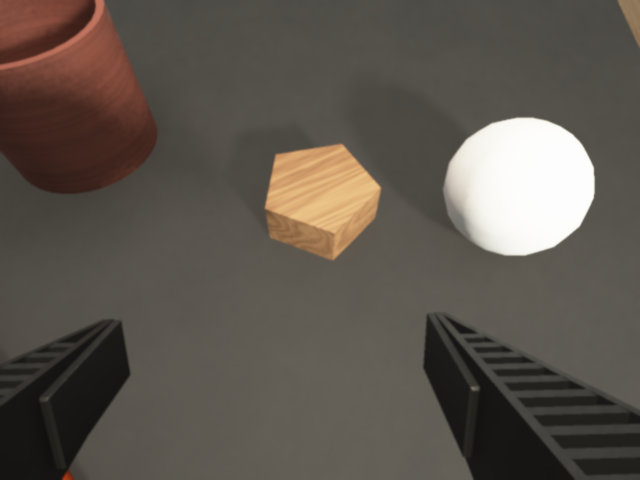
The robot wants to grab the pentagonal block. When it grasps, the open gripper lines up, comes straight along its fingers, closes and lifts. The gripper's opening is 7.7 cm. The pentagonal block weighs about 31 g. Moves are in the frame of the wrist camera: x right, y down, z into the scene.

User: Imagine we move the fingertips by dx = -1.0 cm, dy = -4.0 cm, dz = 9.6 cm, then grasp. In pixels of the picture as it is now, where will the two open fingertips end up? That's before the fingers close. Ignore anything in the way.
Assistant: (199, 214) and (355, 212)

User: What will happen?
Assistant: A finger hits the pentagonal block on the way in.

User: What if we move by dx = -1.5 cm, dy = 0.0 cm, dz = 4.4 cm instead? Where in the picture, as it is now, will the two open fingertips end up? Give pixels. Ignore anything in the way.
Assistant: (144, 315) and (354, 310)

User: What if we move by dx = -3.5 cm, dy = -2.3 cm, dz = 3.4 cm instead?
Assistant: (71, 255) and (298, 250)

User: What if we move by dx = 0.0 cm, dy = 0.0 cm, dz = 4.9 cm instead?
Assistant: (188, 313) and (391, 308)

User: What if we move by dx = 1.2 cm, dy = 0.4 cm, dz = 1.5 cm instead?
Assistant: (193, 348) and (452, 342)

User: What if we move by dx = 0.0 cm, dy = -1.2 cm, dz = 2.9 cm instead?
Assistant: (167, 286) and (401, 282)

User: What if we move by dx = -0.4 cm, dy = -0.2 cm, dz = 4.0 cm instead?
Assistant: (168, 312) and (384, 308)

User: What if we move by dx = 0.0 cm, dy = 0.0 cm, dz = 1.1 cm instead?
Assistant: (144, 337) and (414, 331)
